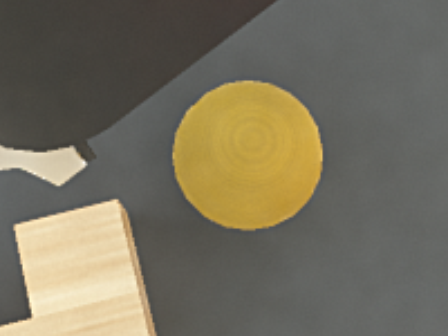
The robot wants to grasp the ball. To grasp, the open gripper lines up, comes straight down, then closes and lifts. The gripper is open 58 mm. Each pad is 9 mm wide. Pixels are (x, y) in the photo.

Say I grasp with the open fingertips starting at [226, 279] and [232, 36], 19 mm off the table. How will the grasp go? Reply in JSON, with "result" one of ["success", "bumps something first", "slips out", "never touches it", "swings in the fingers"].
{"result": "success"}
